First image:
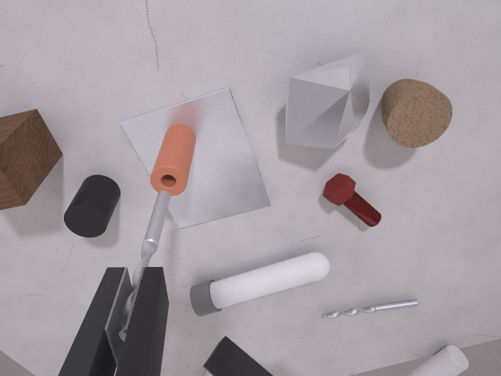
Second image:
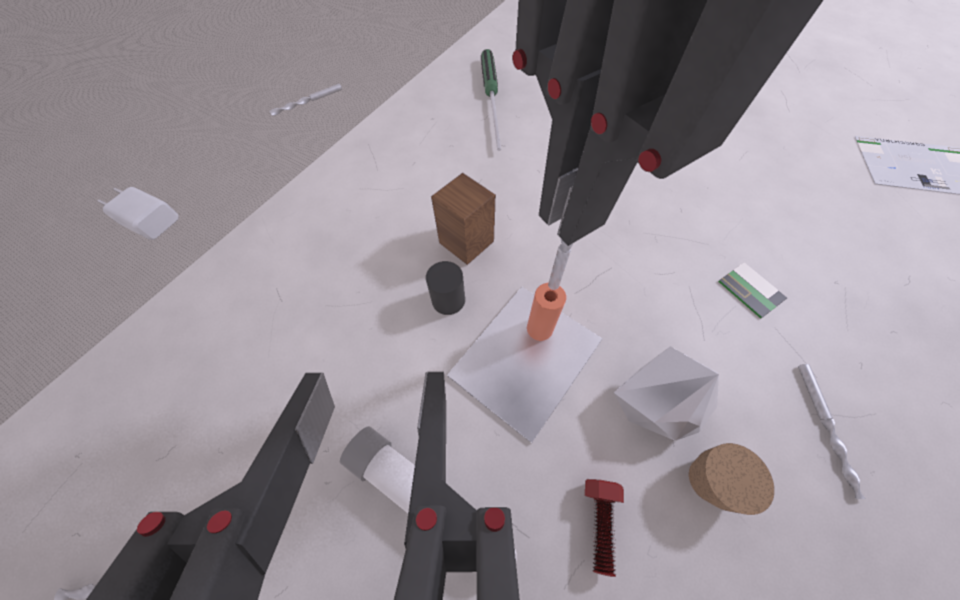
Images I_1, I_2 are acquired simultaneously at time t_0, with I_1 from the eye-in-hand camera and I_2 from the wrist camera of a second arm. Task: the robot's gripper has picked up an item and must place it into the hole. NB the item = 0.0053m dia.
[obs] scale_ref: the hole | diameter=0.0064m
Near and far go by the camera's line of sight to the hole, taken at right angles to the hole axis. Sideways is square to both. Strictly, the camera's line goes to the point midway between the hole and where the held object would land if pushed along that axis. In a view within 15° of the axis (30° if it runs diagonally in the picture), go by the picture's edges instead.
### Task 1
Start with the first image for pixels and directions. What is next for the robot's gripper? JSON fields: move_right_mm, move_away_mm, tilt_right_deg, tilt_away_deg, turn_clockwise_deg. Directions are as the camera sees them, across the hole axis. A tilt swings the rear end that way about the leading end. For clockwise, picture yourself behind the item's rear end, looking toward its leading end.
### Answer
{"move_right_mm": 0.2, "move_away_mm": -0.1, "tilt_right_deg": 0, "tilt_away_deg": -1, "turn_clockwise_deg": 0}
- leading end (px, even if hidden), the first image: (164,195)
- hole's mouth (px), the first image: (168,181)
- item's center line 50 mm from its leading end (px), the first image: (137,291)
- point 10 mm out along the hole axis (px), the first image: (164,195)
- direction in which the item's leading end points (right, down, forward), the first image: [-0.01, -0.58, 0.81]
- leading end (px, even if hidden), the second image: (553,285)
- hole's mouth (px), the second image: (550,295)
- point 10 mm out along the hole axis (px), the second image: (554,285)
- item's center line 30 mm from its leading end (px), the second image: (565,247)
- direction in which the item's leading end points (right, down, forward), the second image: [0.02, 0.48, 0.88]
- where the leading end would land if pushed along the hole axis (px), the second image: (550,295)
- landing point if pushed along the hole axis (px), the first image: (167,181)
